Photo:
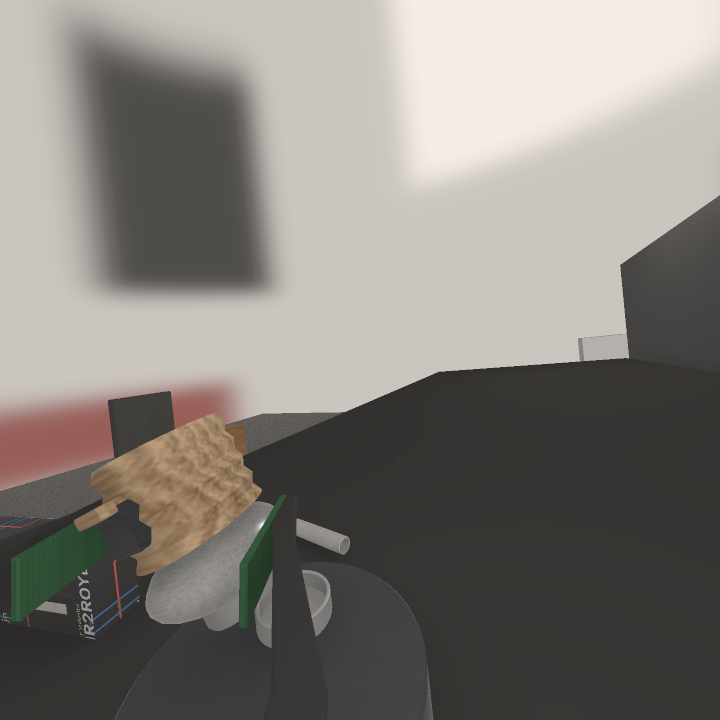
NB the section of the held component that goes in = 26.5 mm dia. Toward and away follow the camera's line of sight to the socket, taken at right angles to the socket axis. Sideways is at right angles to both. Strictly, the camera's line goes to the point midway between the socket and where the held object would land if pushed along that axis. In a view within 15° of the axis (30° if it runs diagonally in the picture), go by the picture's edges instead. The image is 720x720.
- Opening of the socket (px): (293, 595)
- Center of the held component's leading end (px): (244, 598)
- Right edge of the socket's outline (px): (325, 583)
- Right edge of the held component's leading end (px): (274, 575)
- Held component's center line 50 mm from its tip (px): (182, 482)
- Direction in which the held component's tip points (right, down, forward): [0.47, 0.88, -0.01]
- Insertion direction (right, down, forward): [0.11, 0.99, 0.01]
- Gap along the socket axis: 7.0 mm
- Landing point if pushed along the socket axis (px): (246, 616)
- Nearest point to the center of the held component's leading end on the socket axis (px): (291, 578)
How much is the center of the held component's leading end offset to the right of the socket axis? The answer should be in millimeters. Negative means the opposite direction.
-18.0
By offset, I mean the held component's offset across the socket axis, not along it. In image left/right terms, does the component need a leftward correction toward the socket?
No
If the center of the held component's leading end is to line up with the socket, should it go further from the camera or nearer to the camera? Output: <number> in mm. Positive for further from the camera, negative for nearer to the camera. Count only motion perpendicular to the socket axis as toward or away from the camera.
1.9
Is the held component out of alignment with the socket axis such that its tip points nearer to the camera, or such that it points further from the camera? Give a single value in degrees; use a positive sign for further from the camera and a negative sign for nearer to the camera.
-9
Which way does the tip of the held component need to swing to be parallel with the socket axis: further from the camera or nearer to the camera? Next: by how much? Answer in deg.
Further, 9°
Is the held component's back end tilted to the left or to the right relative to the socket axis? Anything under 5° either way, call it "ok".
Left
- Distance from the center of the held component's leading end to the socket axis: 18.1 mm
